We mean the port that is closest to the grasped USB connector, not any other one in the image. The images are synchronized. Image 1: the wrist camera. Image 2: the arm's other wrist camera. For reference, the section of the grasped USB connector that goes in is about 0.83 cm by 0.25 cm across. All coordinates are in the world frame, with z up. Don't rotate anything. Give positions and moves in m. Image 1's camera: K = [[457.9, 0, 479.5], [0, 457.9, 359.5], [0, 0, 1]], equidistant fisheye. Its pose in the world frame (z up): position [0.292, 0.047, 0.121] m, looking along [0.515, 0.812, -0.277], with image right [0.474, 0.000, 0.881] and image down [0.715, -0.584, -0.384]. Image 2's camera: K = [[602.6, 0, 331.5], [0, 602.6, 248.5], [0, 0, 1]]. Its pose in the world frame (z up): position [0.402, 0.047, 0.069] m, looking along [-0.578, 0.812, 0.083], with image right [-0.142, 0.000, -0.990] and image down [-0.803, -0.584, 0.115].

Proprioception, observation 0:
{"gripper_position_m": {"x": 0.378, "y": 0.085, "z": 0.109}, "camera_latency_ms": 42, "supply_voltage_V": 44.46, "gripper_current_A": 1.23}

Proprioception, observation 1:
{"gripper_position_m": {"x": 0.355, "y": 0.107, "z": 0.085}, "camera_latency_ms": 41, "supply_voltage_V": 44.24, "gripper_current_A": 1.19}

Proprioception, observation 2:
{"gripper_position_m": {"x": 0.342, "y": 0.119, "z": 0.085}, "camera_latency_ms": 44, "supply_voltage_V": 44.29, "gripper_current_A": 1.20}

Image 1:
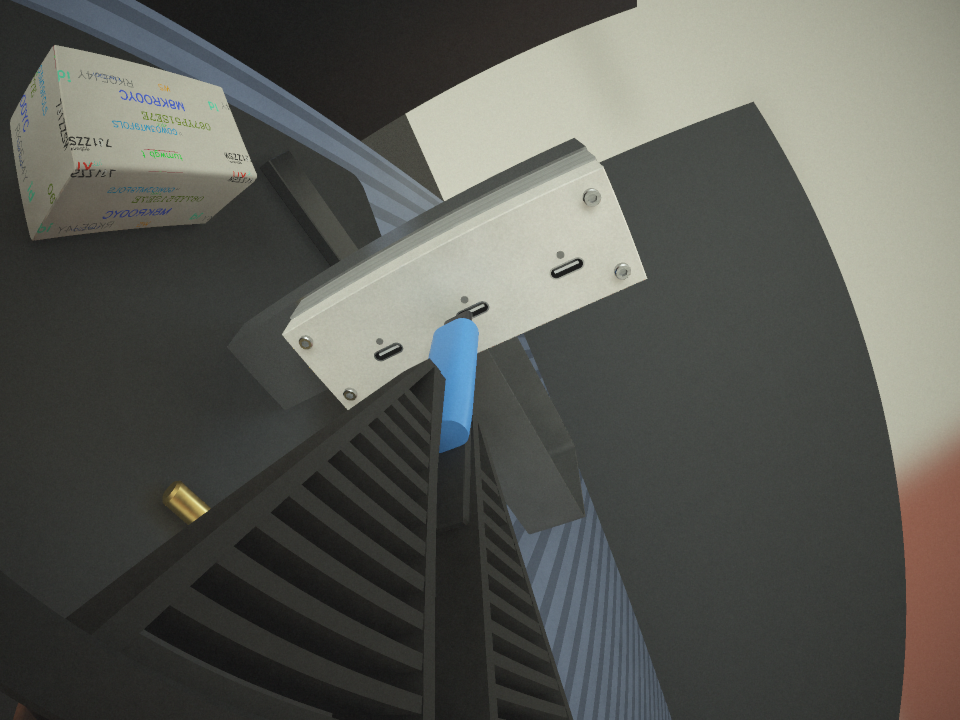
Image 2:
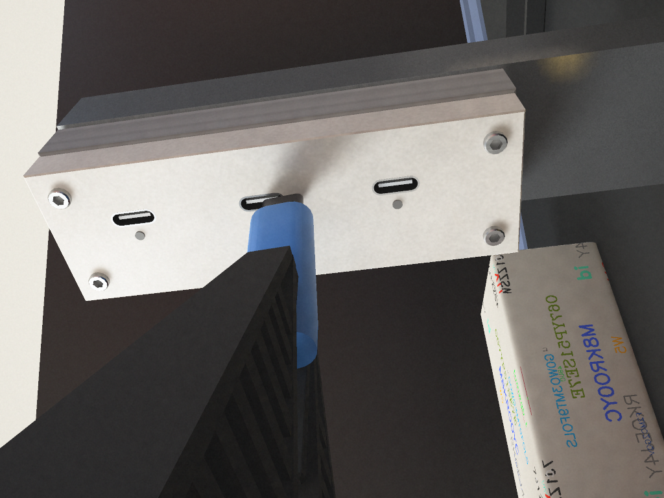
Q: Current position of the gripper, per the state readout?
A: {"x": 0.342, "y": 0.119, "z": 0.085}
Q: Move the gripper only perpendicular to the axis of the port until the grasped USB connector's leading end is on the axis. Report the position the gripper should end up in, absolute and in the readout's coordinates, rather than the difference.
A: {"x": 0.342, "y": 0.119, "z": 0.089}
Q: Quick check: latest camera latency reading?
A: 44 ms
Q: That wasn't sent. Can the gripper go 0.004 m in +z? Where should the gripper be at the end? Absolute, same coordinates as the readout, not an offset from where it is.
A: {"x": 0.342, "y": 0.119, "z": 0.089}
